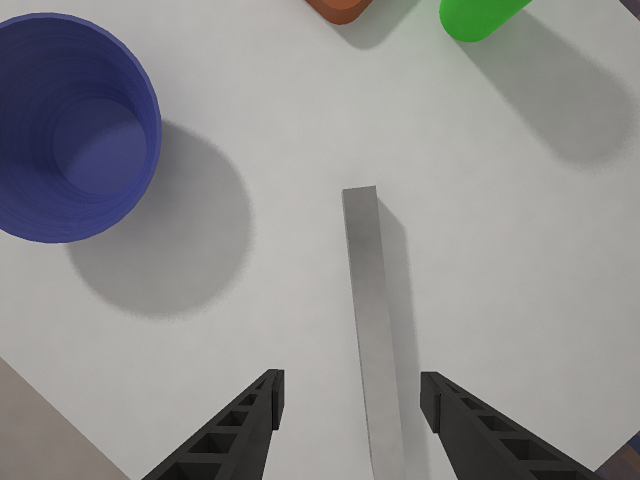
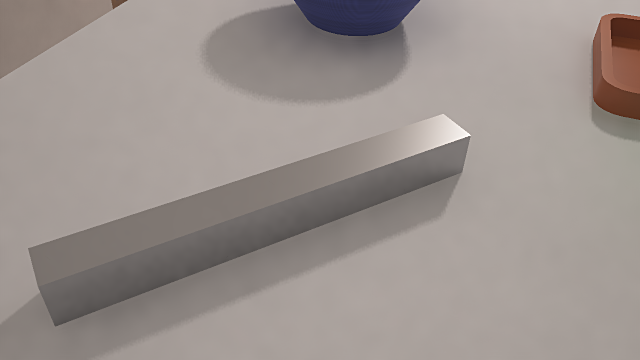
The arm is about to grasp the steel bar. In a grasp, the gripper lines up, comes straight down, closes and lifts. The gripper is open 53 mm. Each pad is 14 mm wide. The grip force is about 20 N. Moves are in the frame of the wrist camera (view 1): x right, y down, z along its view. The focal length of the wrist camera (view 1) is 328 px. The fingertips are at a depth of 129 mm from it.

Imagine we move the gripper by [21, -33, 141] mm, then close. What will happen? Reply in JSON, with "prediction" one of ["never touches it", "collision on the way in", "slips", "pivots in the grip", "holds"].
{"prediction": "pivots in the grip"}
